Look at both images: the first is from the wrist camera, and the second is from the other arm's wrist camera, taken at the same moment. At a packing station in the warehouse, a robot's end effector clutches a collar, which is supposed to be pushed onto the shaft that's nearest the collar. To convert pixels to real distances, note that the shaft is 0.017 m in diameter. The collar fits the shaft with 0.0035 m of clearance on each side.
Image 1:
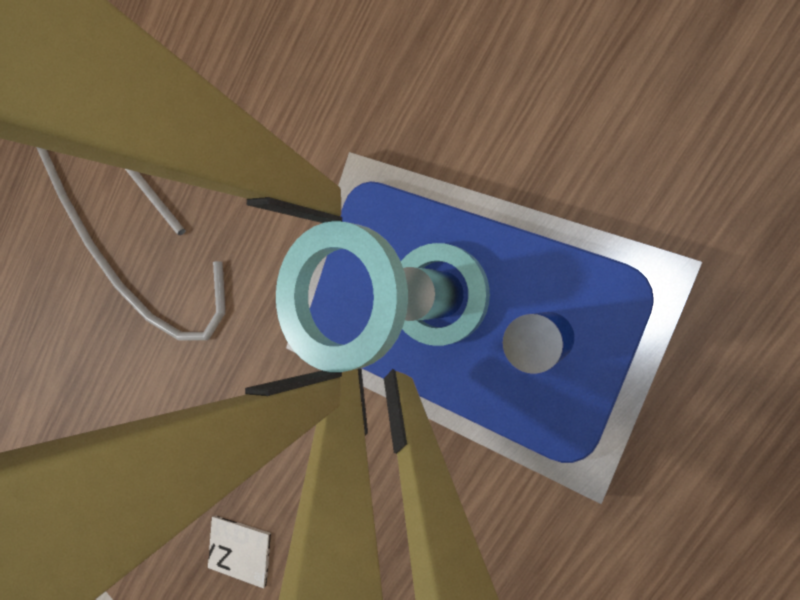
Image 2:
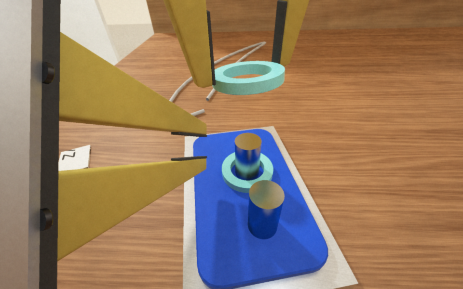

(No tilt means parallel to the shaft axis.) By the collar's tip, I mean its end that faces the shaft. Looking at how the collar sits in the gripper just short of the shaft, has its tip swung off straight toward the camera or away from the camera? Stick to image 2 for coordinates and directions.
Its tip has swung 6° toward the camera.

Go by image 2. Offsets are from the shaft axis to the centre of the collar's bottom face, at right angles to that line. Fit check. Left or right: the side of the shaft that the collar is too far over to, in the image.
Left

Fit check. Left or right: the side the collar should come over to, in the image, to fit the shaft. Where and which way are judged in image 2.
Right

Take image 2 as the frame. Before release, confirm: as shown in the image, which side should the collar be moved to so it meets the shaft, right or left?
Right

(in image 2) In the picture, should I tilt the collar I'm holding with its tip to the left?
Yes

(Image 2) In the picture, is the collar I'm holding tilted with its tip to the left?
No

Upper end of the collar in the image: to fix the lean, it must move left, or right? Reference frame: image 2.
right
